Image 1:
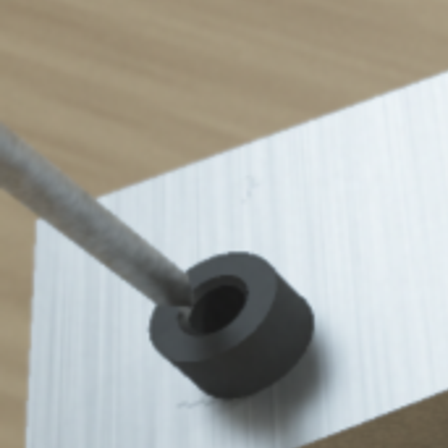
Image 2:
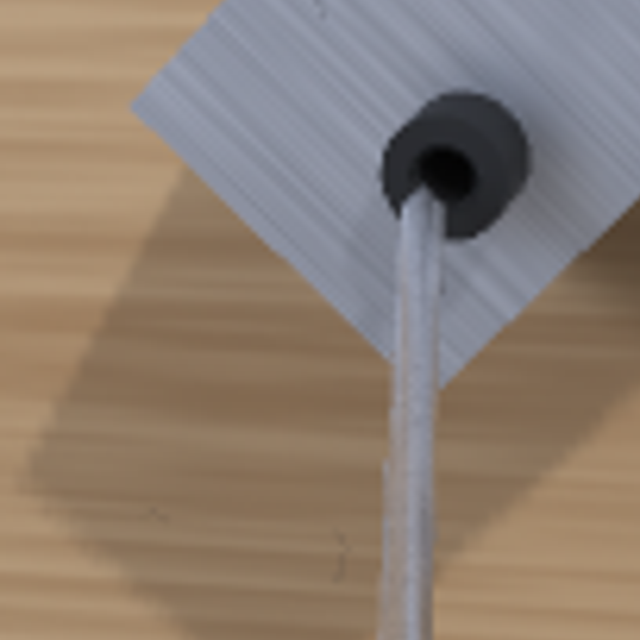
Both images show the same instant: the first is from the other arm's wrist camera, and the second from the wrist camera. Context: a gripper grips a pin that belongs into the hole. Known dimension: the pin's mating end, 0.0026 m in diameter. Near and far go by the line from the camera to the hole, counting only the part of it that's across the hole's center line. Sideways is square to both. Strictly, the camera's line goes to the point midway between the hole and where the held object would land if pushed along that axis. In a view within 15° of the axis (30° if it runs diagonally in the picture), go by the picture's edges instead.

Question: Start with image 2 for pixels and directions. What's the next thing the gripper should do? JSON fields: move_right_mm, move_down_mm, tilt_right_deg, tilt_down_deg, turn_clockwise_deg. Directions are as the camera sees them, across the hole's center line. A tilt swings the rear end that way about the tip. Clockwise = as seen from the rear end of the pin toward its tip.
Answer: {"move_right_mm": 1.3, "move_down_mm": -0.6, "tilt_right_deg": -16, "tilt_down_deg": -5, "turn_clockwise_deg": 0}
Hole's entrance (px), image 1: [212, 305]
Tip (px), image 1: [191, 304]
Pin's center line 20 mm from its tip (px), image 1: [58, 200]
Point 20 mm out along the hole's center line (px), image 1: [35, 139]
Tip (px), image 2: [423, 187]
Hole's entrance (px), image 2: [443, 179]
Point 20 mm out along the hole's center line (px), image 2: [342, 288]
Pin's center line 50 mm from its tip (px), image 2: [405, 617]
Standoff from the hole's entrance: 0 mm
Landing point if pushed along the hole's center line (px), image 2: [424, 186]
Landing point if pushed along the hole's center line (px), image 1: [192, 306]

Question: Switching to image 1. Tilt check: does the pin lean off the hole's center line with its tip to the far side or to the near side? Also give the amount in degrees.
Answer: Far side, 17°

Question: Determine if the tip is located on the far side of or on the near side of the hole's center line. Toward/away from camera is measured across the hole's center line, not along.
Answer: Far side

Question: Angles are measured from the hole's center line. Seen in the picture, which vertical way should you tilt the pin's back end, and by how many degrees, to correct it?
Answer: Up, 2°

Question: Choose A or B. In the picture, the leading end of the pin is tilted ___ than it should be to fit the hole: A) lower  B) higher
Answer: B
